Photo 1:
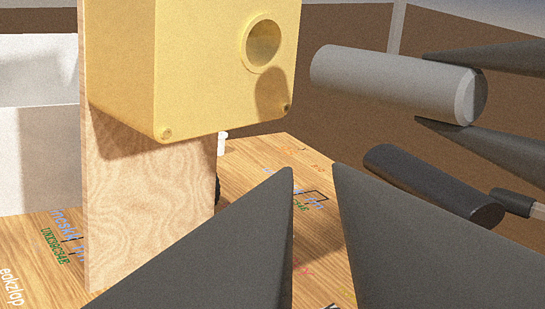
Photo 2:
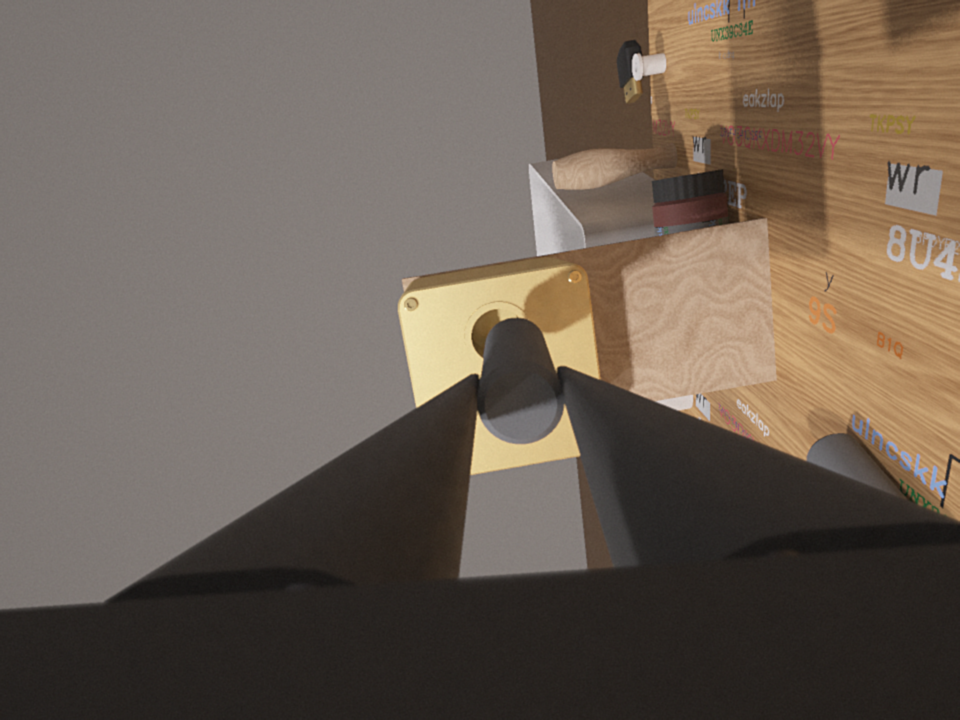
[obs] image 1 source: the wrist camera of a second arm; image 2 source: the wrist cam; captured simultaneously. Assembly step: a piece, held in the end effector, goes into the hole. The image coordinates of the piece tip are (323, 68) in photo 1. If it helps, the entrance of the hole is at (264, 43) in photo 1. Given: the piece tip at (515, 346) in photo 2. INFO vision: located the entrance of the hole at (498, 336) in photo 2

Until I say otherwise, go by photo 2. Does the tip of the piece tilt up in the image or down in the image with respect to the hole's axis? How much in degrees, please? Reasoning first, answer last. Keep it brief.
Tip at (515, 346)
50 mm back along its center line: (518, 383)
If it were straight, that would be at (536, 381)
The difference has a component of 1.7 px down in the image
At about 3.65 px/mm, that's 1.7 / 3.65 = 0.5 mm
Its back end leans asin(0.5 / 50) = 1° that way, so its tip points up in the image
Answer: up, 1°

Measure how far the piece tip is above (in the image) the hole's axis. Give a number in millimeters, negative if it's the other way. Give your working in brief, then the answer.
Tip at (515, 346), hole at (498, 336)
Gap along the axis ≈ 35.1 mm
Pushed straight in, it lands at (505, 329)
Its miss has a component of 6.4 px up in the image
Scale that way ≈ 2.46 px/mm
Offset = 6.4 / 2.46 = 2.6 mm
Answer: 2.6

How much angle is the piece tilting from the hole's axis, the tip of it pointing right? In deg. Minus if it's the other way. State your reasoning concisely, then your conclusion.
Tip at (515, 346)
50 mm back along its center line: (518, 383)
If it were straight, that would be at (536, 381)
The difference has a component of 17.5 px left
At about 3.74 px/mm, that's 17.5 / 3.74 = 4.7 mm
Its back end leans asin(4.7 / 50) = 5° that way, so its tip points right
Answer: 5

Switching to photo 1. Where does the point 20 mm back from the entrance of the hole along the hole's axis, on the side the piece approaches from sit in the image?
(295, 53)

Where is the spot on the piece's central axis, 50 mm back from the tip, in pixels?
(424, 88)

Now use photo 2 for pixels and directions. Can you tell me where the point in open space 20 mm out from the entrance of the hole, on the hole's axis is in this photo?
(503, 345)

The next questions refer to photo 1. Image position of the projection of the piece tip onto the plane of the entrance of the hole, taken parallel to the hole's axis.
(266, 50)
